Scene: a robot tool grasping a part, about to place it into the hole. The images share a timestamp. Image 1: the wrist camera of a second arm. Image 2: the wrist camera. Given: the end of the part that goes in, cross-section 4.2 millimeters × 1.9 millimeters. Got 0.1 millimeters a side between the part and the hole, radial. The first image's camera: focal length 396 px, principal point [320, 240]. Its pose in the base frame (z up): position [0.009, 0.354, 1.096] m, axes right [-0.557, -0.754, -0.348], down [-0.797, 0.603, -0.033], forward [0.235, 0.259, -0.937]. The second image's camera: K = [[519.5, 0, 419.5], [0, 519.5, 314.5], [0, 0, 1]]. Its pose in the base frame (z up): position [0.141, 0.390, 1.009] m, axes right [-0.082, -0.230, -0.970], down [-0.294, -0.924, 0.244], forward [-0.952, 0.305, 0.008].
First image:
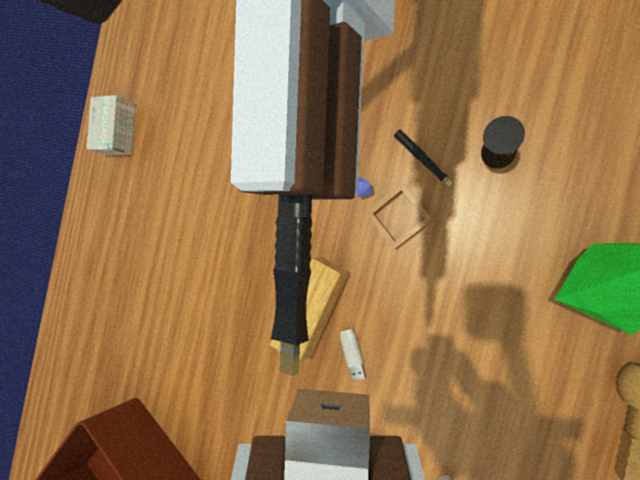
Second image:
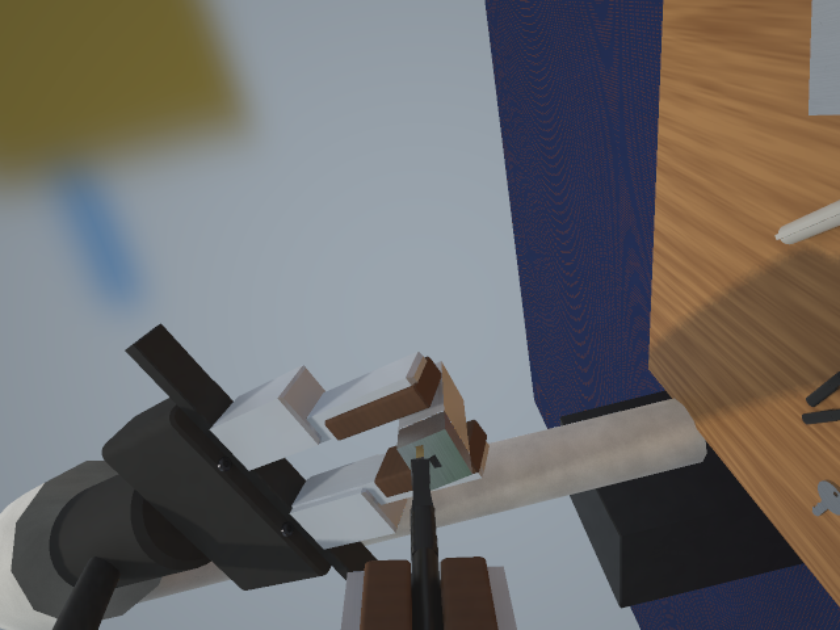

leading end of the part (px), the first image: [288, 372]
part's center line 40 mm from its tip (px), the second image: [426, 595]
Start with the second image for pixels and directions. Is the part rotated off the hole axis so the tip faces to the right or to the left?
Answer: left
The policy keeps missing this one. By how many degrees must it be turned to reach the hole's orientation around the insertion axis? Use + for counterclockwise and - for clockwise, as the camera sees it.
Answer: 26°
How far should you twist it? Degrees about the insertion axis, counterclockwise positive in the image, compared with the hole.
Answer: +26
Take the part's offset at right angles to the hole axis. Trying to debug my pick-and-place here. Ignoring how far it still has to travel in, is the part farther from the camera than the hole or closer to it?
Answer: Closer
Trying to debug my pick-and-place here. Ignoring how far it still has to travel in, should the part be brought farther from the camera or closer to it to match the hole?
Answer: Farther
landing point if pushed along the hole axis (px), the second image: [419, 435]
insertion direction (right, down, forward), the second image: [0.01, -0.40, 0.92]
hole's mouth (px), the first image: [330, 406]
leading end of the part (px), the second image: [419, 451]
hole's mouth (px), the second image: [435, 461]
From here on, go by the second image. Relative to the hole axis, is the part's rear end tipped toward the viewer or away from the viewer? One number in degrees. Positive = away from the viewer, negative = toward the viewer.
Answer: -1
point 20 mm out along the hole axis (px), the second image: [436, 520]
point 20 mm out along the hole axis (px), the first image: [334, 314]
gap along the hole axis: 6.5 mm
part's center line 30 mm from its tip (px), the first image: [293, 232]
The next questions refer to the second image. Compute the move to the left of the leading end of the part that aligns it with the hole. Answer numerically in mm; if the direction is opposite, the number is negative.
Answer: -3.9
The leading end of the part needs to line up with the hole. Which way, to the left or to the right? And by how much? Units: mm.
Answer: right, 3.9 mm
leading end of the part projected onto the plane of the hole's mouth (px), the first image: [287, 402]
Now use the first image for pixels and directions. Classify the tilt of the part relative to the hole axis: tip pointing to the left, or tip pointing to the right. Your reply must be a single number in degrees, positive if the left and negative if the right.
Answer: 0
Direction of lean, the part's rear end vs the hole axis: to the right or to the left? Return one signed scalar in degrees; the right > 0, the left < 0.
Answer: 0
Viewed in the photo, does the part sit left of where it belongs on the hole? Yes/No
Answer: Yes
